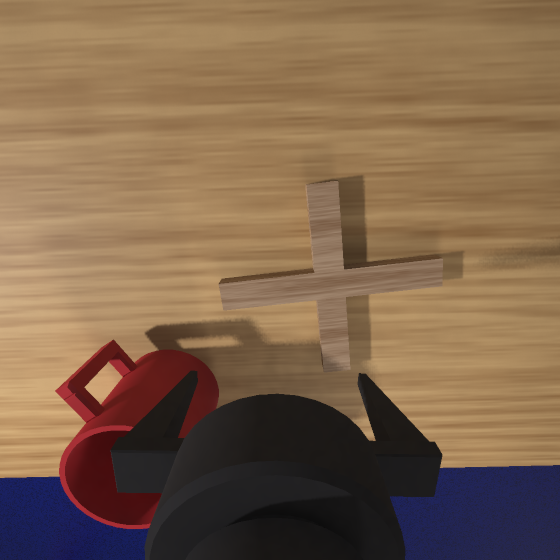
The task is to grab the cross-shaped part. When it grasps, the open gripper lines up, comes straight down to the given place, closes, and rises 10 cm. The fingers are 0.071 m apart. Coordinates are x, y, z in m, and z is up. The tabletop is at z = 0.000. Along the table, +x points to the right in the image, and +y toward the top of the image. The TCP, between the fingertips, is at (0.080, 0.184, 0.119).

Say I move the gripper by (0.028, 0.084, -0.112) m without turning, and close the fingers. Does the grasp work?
No.

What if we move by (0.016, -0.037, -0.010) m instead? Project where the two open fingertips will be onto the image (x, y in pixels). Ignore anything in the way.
(238, 429) and (379, 431)

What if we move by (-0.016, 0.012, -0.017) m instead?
(171, 333) and (318, 336)

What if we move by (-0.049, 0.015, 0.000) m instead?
(81, 344) and (246, 347)

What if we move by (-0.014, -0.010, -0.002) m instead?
(170, 391) and (325, 393)
